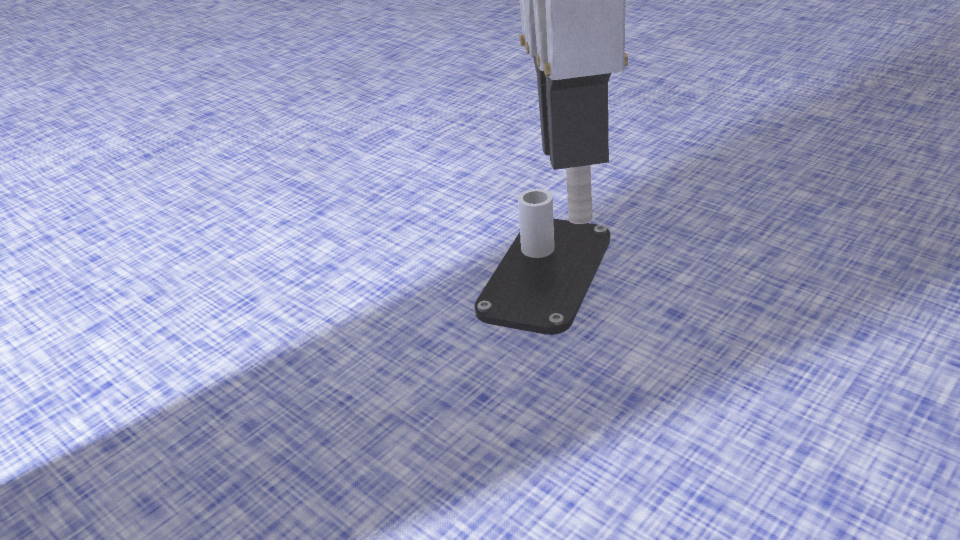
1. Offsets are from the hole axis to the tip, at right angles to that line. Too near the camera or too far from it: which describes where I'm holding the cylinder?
Too near the camera.
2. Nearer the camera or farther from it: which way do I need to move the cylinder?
Farther from it.
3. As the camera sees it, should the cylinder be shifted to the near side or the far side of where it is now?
the far side
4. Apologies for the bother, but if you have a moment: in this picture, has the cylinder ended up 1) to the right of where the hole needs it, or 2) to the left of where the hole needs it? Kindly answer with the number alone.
1
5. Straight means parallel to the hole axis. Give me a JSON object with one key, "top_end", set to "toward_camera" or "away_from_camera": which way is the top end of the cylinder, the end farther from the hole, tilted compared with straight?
{"top_end": "away_from_camera"}
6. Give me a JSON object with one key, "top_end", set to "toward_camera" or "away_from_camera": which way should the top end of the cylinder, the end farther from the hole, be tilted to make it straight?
{"top_end": "toward_camera"}
